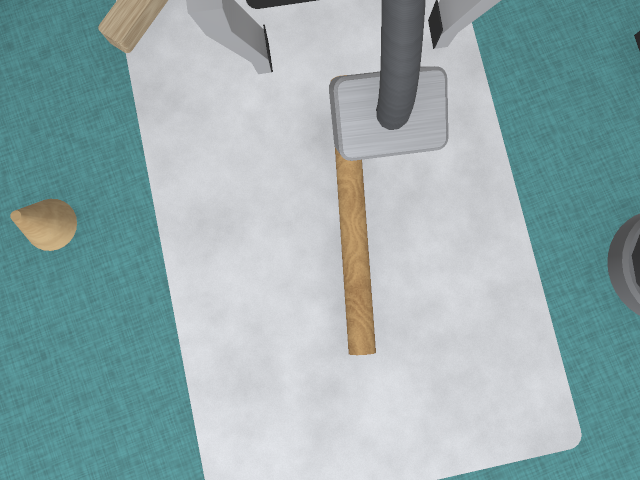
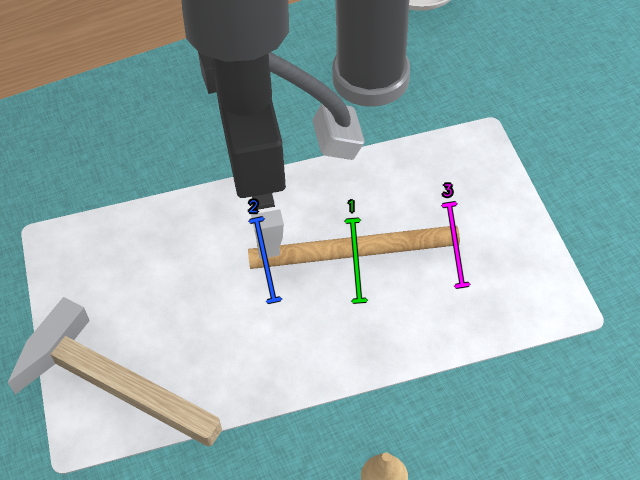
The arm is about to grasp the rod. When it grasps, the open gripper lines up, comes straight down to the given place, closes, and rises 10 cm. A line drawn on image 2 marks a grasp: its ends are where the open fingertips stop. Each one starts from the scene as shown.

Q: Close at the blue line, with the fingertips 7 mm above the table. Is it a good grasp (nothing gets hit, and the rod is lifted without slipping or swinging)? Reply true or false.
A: true

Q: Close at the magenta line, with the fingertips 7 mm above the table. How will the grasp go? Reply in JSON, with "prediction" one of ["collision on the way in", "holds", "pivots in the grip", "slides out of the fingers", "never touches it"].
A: {"prediction": "holds"}
